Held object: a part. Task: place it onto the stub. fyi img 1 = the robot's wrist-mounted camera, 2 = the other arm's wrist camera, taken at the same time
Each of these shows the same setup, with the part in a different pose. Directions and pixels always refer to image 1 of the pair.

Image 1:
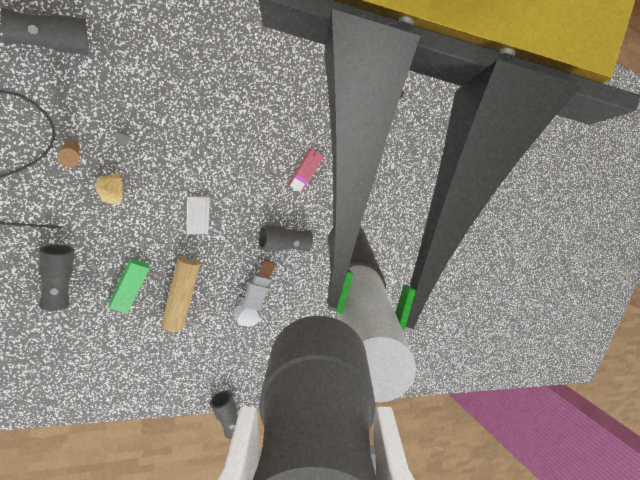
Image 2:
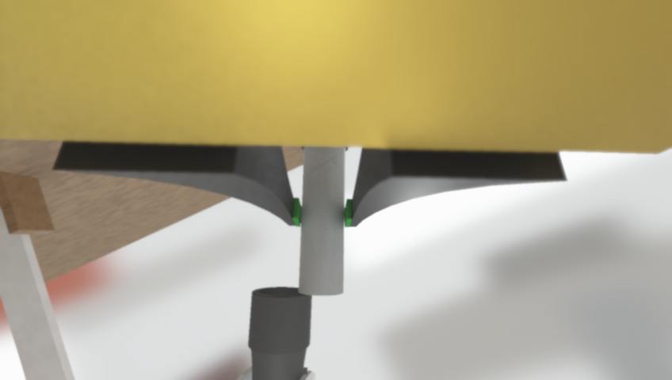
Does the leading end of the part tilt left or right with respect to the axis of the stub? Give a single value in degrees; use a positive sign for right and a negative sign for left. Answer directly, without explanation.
+1

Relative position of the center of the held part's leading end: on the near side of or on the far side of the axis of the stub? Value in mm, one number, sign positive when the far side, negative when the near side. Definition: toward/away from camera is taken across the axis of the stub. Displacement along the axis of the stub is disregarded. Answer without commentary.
-5.5
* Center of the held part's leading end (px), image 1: (318, 360)
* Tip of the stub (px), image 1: (379, 370)
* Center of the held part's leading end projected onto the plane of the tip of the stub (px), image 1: (318, 359)
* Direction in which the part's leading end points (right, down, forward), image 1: [0.02, -0.23, 0.97]

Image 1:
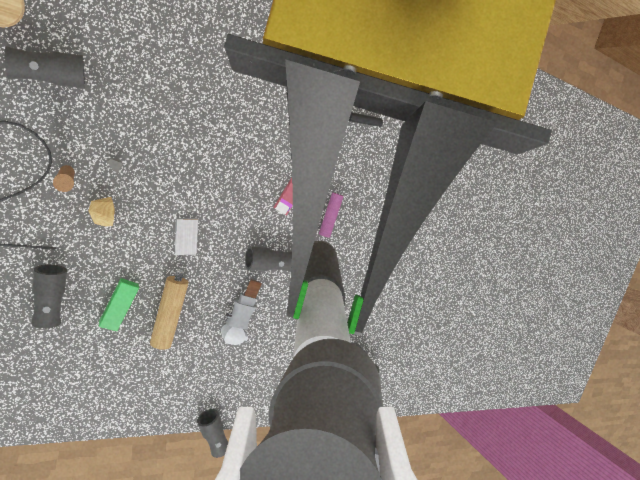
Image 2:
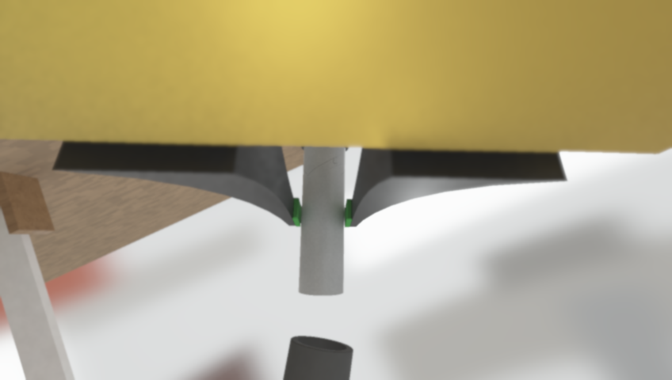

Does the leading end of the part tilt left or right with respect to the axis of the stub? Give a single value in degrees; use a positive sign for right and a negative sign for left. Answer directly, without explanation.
+5

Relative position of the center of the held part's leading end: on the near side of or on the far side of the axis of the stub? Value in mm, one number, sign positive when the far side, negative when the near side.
-3.6
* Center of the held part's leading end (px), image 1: (332, 386)
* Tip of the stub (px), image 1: (323, 365)
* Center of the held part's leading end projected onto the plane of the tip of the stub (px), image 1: (330, 354)
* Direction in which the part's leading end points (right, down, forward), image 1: [0.10, -0.01, 0.99]

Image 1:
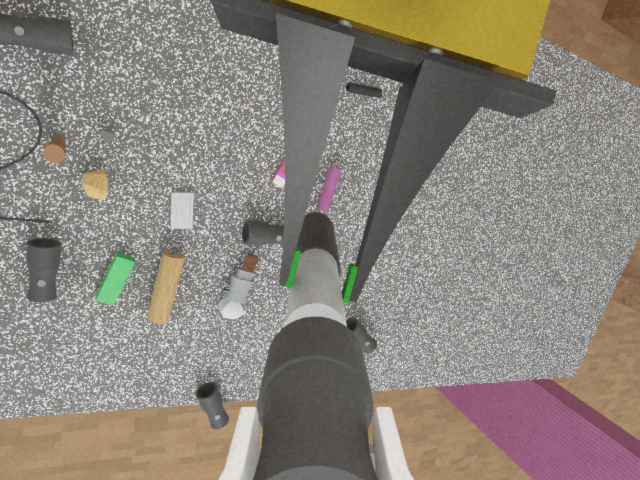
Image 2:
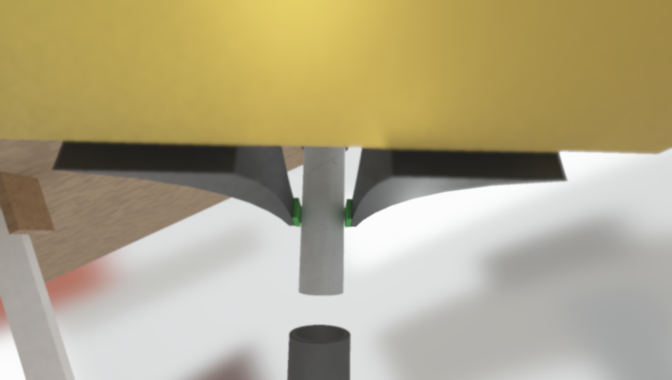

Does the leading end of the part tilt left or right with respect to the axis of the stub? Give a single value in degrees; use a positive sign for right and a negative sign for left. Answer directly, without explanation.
0

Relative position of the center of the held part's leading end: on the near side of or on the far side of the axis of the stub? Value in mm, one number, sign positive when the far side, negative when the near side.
0.0
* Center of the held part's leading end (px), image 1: (315, 360)
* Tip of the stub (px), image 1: (315, 333)
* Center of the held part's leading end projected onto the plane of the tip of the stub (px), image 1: (315, 333)
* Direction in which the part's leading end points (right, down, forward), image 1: [0.00, -0.23, 0.97]
